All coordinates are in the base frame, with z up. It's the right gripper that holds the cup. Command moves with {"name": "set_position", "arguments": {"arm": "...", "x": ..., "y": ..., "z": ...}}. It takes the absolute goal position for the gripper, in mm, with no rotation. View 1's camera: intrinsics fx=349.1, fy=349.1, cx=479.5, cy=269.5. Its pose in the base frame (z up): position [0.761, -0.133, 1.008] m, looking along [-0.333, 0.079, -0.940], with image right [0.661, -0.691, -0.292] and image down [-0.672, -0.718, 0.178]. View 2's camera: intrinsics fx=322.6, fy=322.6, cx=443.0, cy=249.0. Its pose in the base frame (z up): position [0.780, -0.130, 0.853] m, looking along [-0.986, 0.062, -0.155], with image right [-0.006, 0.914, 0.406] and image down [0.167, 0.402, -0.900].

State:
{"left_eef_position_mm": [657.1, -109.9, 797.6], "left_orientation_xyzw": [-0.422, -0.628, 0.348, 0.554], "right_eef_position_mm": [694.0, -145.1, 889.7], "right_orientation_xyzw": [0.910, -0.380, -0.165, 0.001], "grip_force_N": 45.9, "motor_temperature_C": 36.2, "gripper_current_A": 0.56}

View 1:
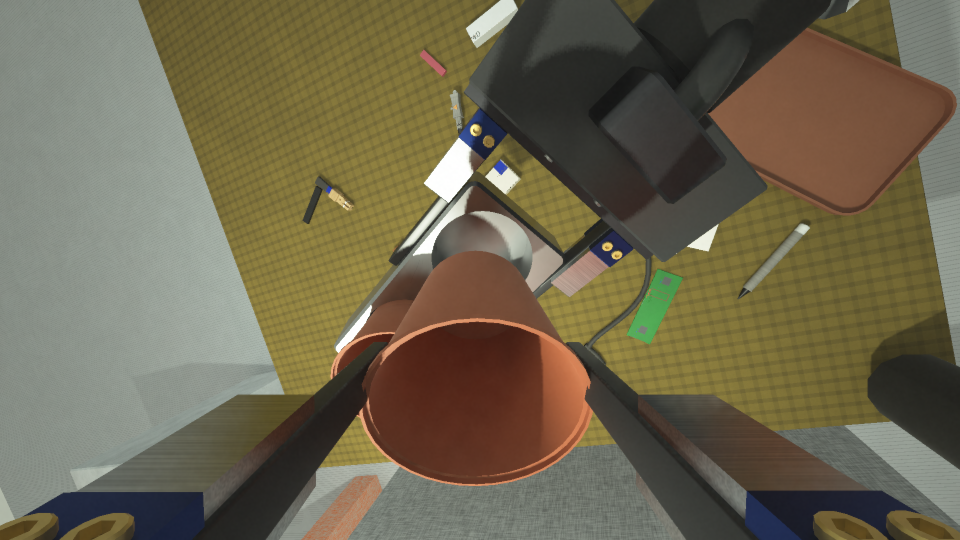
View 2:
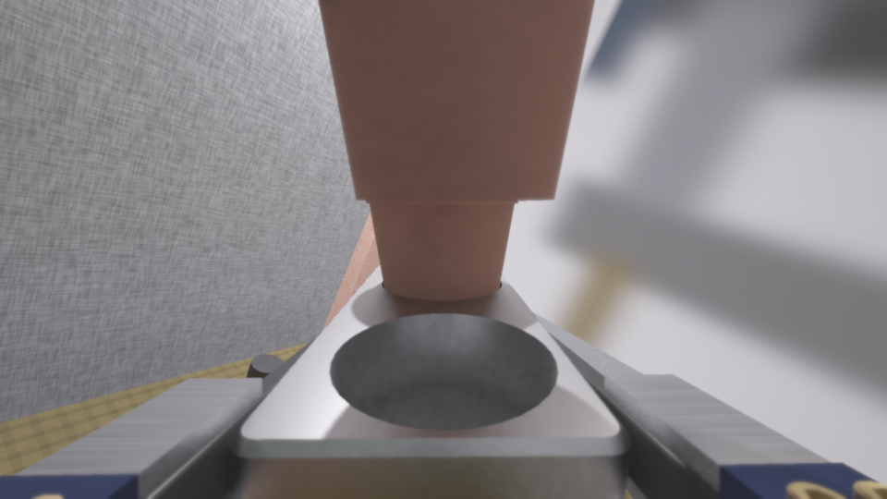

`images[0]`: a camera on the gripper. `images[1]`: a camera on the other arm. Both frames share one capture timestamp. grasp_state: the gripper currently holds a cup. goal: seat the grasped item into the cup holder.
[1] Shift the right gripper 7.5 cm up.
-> {"name": "set_position", "arguments": {"arm": "right", "x": 694.0, "y": -145.1, "z": 964.7}}
